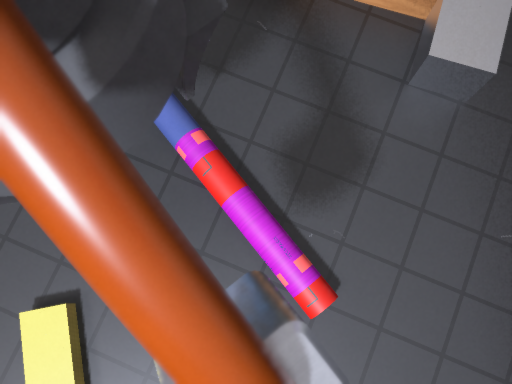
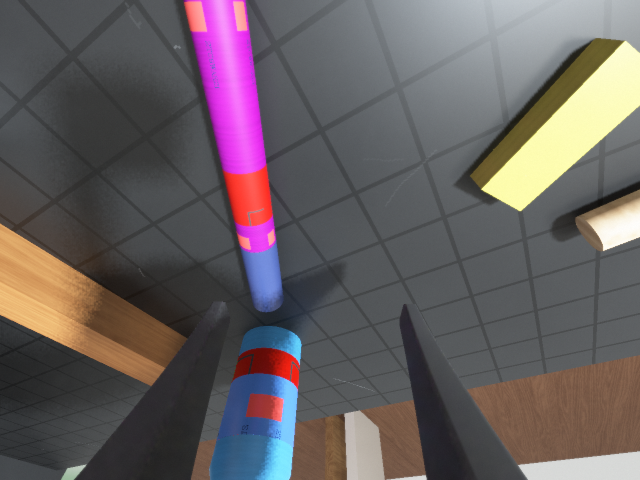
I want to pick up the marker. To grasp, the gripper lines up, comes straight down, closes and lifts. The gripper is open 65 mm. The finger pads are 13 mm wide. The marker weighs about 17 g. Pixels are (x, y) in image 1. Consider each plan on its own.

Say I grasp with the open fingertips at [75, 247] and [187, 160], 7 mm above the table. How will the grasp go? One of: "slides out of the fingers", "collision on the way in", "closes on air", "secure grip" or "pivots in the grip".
collision on the way in

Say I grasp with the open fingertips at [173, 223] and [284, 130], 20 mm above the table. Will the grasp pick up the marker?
No.

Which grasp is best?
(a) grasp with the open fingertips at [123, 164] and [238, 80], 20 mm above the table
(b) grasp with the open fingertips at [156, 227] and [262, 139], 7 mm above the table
(b)

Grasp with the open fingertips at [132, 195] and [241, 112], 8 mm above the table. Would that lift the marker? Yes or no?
Yes

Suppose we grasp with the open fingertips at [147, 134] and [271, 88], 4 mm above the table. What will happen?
It's held firmly, and lifts cleanly.

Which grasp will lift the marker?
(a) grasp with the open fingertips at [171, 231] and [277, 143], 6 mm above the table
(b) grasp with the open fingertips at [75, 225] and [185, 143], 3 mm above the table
(a)
